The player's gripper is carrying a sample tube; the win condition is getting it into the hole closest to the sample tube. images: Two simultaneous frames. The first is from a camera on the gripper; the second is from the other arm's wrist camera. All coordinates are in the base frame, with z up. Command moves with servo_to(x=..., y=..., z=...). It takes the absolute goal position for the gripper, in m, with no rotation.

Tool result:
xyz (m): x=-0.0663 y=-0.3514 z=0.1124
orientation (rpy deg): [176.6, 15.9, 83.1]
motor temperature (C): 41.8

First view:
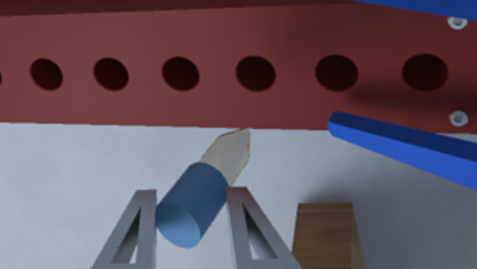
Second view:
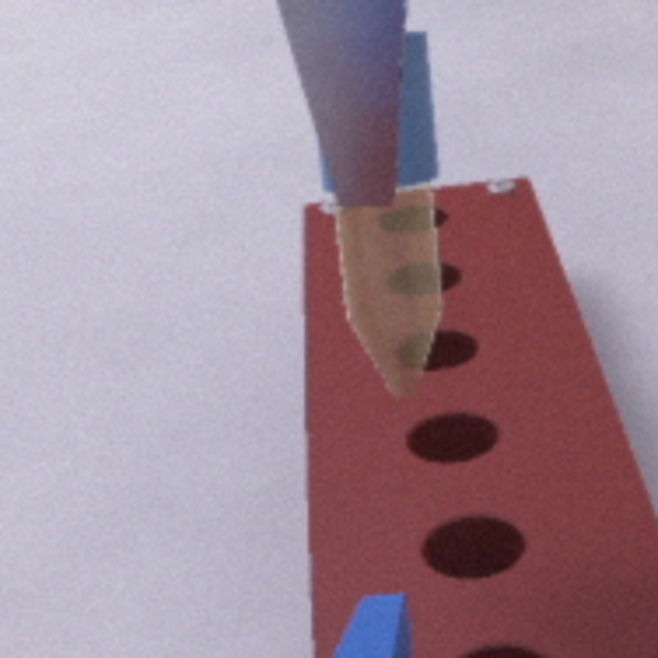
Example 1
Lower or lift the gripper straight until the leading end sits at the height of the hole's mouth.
servo_to(x=-0.0663, y=-0.3514, z=0.0916)
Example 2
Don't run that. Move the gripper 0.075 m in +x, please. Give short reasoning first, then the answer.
Now at x=-0.0663 y=-0.3514 z=0.1124
Move by x=0.0750 y=0.0000 z=0.0000
x: -0.0663 + 0.0750 = 0.0087
y: -0.3514 + 0.0000 = -0.3514
z: 0.1124 + 0.0000 = 0.1124
=> servo_to(x=0.0087, y=-0.3514, z=0.1124)
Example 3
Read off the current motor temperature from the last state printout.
41.8 C
